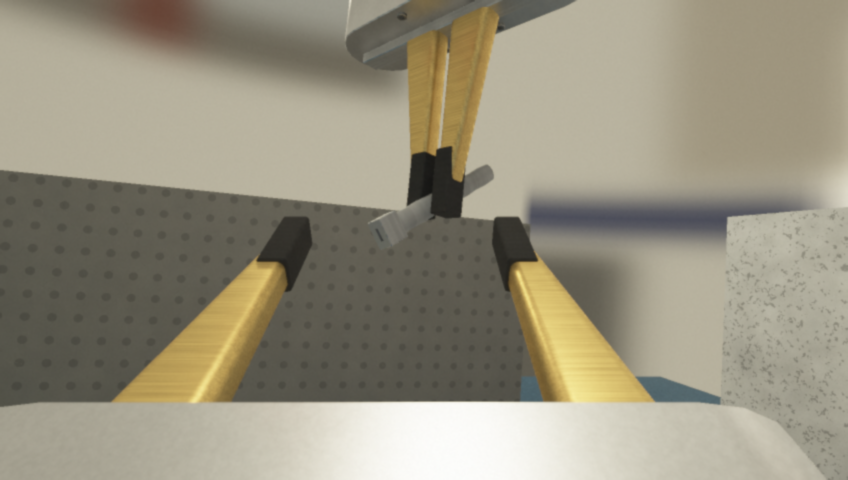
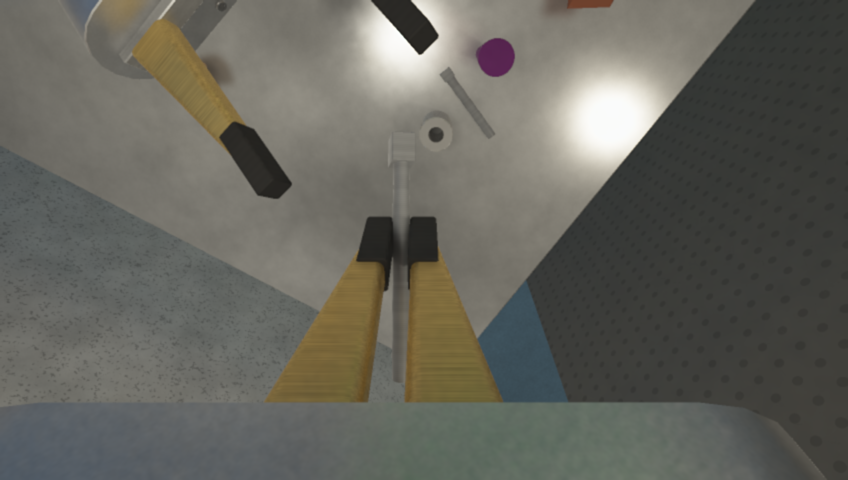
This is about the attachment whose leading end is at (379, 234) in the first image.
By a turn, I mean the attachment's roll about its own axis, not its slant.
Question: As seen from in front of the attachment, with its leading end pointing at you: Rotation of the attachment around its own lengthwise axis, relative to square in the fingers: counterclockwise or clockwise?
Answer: Counterclockwise
